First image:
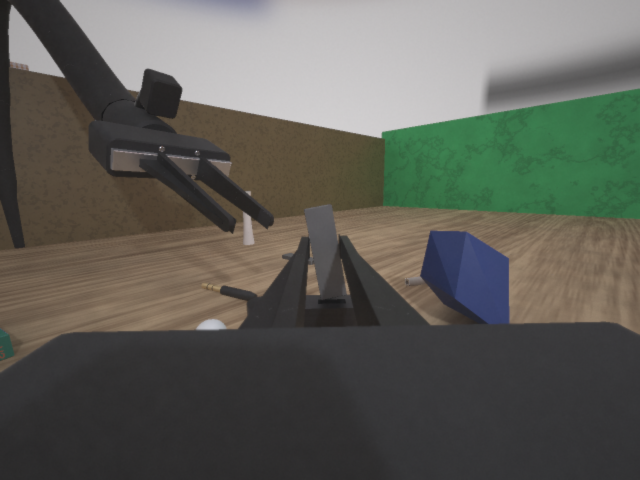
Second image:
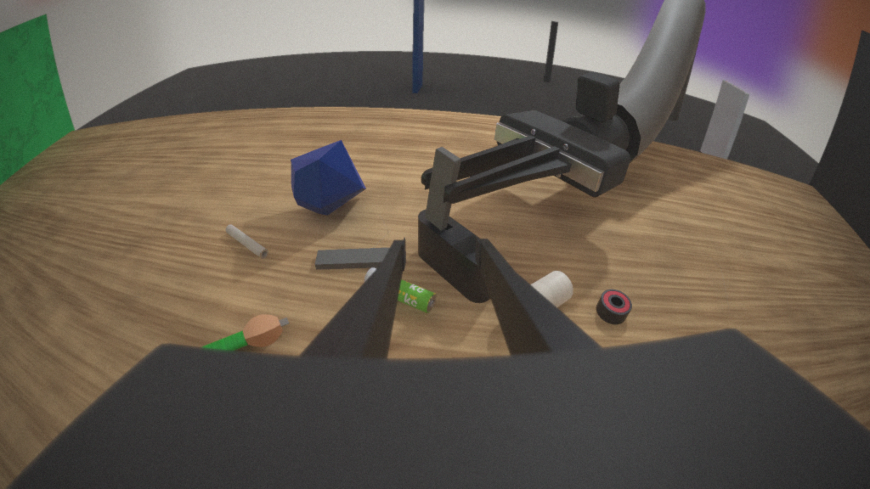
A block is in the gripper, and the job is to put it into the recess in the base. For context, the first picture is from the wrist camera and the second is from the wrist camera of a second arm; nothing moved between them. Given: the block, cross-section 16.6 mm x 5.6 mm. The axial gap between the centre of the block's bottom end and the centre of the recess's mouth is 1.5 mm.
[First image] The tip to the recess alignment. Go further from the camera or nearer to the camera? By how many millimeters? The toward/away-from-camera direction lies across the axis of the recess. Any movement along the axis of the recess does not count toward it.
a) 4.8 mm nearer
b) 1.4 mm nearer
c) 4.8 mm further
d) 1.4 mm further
a
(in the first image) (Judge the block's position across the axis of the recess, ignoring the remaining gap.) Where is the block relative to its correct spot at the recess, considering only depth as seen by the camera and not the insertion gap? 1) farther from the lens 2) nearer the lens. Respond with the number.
1
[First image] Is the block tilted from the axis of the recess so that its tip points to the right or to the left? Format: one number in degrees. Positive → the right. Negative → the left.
9.3
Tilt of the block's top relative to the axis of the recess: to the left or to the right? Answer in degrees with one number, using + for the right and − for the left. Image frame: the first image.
-9.3
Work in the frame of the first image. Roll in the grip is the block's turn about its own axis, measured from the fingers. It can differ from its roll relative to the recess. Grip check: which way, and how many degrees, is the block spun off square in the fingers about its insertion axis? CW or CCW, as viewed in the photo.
CCW 5.4°
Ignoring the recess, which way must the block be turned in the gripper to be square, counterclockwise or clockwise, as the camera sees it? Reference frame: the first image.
It must be turned clockwise in the gripper.
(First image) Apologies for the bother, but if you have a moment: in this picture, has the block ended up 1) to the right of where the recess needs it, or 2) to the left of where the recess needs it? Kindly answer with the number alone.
1
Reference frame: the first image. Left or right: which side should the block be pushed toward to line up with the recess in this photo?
left
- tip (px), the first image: (333, 296)
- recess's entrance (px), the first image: (331, 301)
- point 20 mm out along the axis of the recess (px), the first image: (331, 270)
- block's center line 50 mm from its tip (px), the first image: (319, 220)
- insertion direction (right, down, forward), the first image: [0.01, 0.98, 0.20]
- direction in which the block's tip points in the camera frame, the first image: [0.18, 0.96, 0.20]
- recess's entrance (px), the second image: (441, 222)
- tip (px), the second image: (435, 222)
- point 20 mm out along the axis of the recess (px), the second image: (443, 199)
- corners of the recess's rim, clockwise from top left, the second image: (430, 218), (437, 215), (453, 227), (446, 230)
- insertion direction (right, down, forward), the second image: [-0.03, 0.77, 0.64]
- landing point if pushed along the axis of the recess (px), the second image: (435, 224)
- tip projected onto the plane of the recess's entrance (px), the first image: (333, 298)
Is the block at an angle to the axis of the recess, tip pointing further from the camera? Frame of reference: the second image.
yes
